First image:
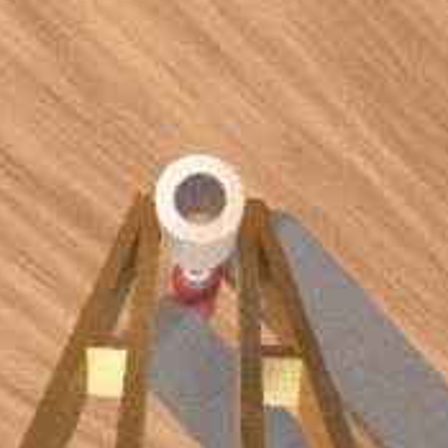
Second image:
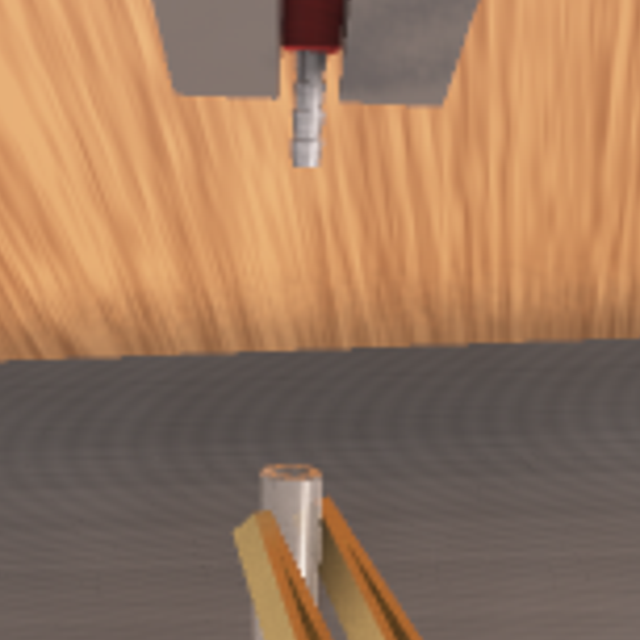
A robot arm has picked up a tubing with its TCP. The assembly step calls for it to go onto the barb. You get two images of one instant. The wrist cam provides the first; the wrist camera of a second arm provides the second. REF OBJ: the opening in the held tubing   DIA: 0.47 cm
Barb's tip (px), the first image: (197, 268)
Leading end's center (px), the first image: (198, 235)
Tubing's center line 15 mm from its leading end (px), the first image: (199, 215)
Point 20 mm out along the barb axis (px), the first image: (197, 253)
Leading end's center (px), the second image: (291, 471)
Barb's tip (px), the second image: (305, 167)
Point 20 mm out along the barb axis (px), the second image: (298, 328)
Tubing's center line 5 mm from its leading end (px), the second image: (289, 512)
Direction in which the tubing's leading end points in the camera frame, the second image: [0.05, -1.00, 0.03]
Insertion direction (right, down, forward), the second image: [0.05, -1.00, 0.03]
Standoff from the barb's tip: 37.7 mm
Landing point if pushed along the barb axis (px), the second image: (305, 167)
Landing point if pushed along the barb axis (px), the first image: (197, 268)
